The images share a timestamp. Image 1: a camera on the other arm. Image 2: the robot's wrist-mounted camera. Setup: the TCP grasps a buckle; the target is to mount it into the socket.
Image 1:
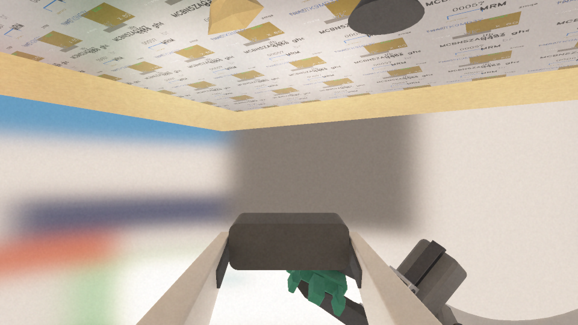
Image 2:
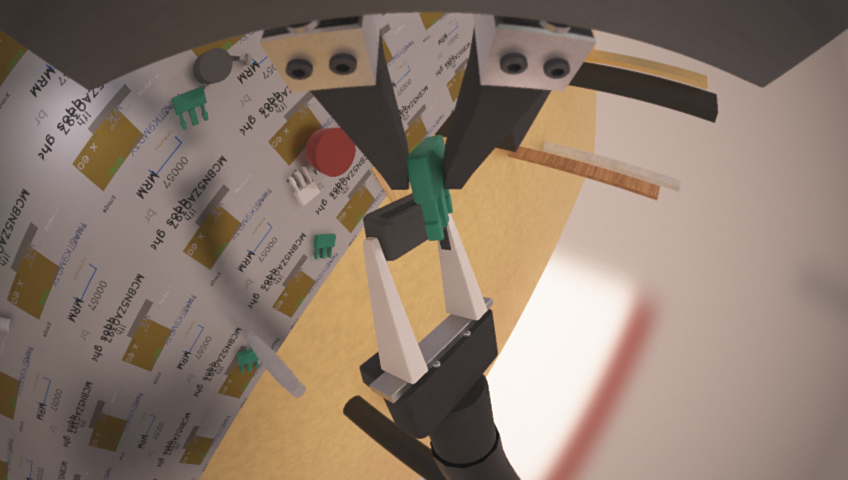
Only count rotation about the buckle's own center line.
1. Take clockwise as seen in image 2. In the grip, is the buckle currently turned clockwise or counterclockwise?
clockwise

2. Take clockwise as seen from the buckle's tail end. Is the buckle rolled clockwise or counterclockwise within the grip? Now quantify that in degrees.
13° clockwise

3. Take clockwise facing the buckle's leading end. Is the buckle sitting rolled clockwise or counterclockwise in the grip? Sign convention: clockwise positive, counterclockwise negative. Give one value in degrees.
-13

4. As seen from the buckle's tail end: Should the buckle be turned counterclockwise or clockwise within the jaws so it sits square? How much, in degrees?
13° counterclockwise
